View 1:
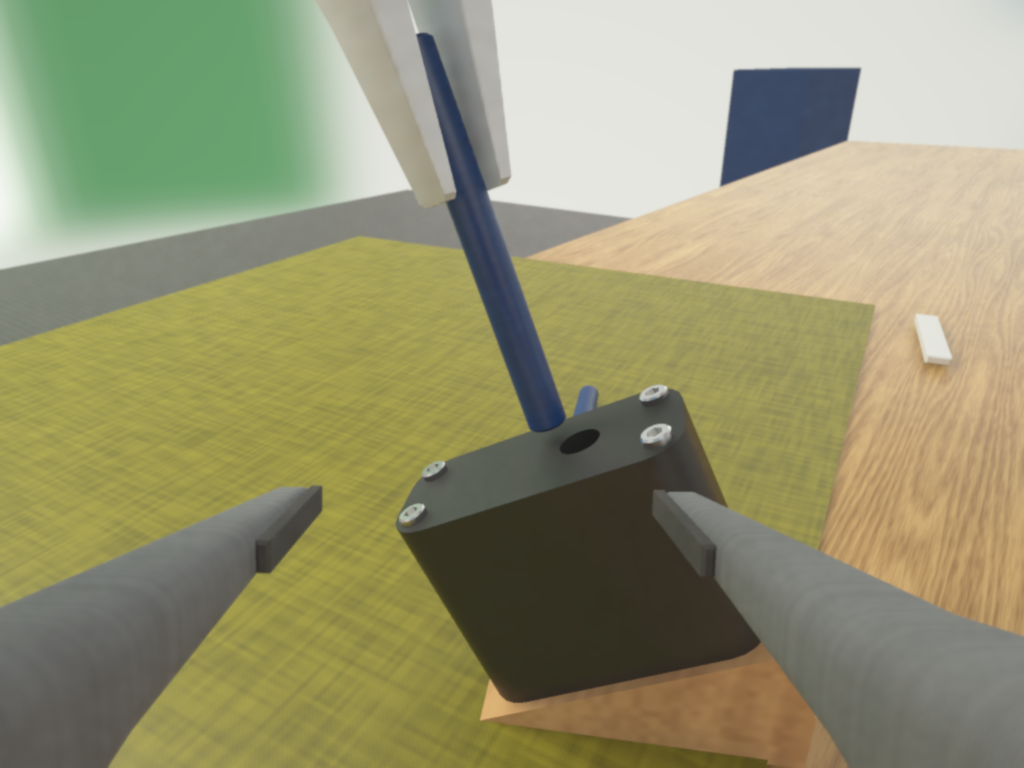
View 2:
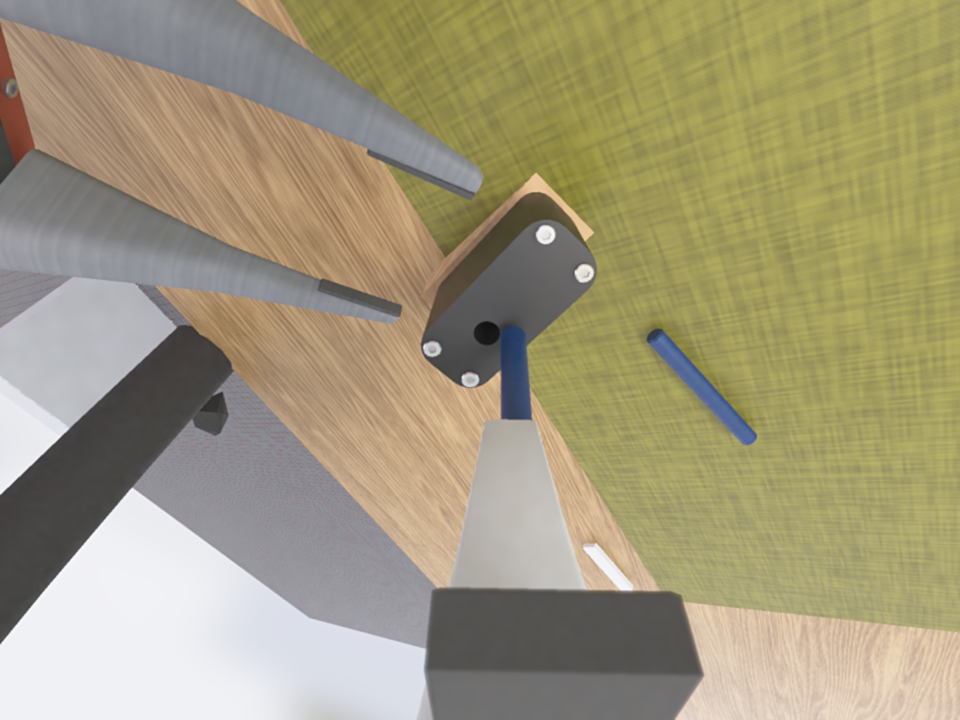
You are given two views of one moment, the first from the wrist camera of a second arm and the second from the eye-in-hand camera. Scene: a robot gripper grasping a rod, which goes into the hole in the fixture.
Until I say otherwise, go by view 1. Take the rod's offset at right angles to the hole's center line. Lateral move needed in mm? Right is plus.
4.3 mm
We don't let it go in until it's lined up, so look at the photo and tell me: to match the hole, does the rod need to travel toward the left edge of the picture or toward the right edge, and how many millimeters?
Toward the right edge, 4.3 mm
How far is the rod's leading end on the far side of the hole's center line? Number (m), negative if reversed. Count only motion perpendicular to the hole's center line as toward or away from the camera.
+0.0077
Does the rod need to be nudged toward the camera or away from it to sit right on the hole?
Toward it
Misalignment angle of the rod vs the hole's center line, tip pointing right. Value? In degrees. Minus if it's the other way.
-6
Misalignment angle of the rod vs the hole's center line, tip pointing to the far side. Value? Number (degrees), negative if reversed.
-3
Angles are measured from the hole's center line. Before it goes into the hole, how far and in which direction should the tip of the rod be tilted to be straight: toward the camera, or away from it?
3° away from the camera
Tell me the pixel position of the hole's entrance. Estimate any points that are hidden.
(579, 441)
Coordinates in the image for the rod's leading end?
(548, 425)
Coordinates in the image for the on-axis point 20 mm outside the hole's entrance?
(538, 357)
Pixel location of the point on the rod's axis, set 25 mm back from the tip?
(509, 316)
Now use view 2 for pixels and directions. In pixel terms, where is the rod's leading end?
(513, 336)
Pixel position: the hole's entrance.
(486, 333)
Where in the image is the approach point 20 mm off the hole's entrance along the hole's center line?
(485, 360)
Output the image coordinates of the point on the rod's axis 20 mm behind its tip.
(514, 371)
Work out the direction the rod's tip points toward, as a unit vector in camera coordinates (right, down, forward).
[0.03, -0.57, 0.82]
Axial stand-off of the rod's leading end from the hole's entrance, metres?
0.0030 m
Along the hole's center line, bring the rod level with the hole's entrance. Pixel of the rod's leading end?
(513, 332)
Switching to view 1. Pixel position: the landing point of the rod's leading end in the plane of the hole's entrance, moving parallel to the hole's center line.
(554, 436)
